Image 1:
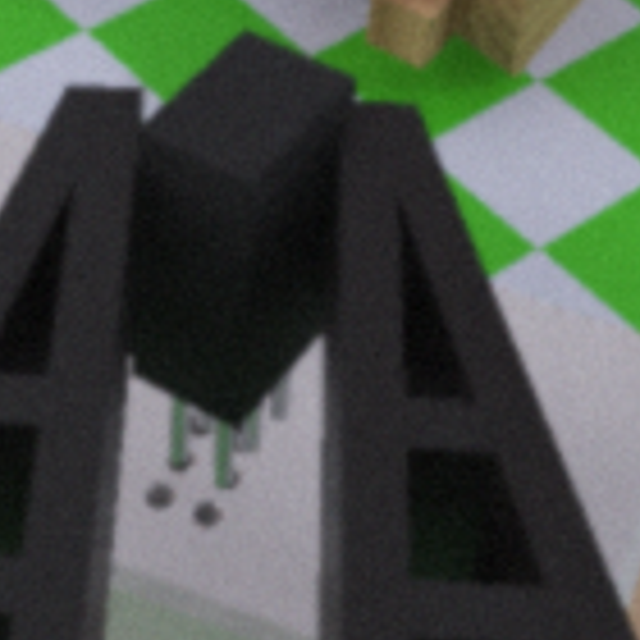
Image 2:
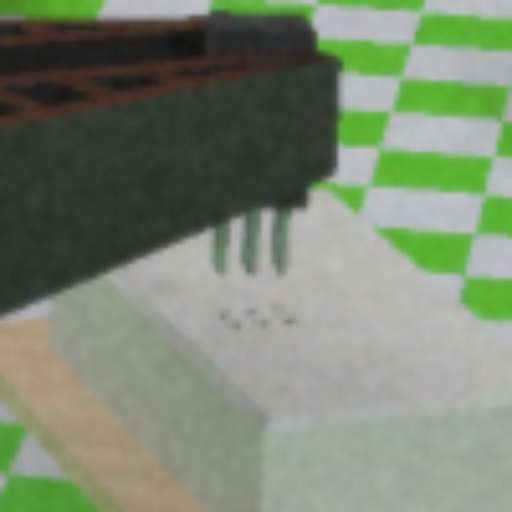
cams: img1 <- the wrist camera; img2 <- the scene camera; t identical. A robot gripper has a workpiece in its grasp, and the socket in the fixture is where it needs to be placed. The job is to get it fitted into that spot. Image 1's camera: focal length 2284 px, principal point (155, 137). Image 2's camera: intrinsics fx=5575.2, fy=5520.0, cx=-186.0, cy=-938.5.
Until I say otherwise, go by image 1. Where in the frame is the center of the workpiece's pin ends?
(228, 434)

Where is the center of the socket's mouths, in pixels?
(203, 467)

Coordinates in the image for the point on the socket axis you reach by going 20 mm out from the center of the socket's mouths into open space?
(220, 277)

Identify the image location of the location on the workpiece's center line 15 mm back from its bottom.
(238, 276)

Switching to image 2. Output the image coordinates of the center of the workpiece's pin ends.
(249, 269)

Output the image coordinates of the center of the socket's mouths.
(254, 317)

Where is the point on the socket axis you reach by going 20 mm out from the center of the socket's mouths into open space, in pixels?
(258, 153)

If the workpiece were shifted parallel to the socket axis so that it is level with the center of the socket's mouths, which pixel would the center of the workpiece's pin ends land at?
(247, 324)

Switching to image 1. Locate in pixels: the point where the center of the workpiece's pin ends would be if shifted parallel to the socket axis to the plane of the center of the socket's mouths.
(222, 494)

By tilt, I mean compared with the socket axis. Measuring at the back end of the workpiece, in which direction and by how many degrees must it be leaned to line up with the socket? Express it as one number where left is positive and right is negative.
-2°

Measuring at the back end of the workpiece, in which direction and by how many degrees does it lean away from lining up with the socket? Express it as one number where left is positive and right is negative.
+2°

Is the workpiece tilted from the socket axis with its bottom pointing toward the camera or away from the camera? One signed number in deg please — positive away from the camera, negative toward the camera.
-3

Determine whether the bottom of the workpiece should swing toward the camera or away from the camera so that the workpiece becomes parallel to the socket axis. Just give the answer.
Away

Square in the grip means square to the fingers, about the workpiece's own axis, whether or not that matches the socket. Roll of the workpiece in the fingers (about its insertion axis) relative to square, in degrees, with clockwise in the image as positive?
31°

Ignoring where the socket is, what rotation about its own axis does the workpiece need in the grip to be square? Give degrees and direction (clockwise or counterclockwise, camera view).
31° counterclockwise

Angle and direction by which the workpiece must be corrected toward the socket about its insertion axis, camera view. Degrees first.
12° counterclockwise

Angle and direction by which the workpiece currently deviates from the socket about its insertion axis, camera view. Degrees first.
12° clockwise

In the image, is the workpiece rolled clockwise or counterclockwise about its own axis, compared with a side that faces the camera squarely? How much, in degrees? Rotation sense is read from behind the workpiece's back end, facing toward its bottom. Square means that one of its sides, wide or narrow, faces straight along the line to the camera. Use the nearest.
31° clockwise

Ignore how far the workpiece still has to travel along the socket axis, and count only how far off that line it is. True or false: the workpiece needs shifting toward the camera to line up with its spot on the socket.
False

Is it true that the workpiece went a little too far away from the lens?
No
